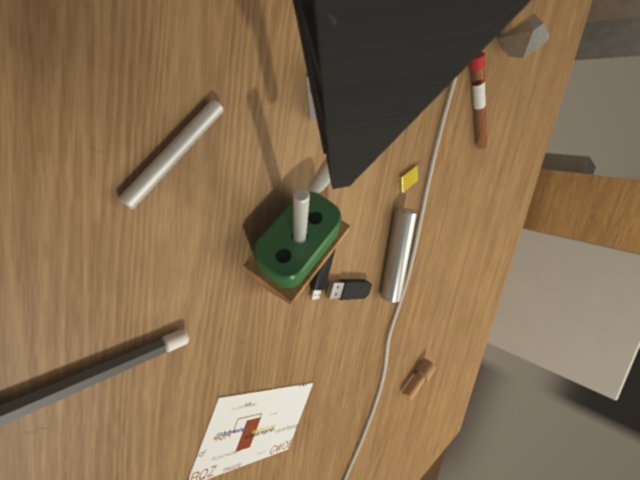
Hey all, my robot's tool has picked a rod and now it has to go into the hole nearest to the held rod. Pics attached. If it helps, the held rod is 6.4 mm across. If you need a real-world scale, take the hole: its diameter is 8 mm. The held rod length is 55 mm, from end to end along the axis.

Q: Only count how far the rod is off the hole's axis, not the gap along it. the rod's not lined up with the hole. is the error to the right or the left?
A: to the left
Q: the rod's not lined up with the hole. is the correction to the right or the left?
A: to the right
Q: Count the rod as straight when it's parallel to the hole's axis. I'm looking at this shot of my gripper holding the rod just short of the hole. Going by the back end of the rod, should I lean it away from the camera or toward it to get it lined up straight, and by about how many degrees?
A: Away from the camera, 12°
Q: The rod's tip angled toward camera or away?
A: away
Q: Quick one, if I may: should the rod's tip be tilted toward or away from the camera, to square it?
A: Toward
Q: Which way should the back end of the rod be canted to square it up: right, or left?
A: It should be canted left.
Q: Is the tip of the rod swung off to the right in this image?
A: No.
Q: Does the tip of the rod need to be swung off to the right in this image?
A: Yes.
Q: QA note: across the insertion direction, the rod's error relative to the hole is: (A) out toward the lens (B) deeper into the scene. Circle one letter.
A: A
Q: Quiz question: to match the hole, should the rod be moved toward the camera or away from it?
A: Away from it
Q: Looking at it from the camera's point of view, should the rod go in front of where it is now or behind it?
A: behind
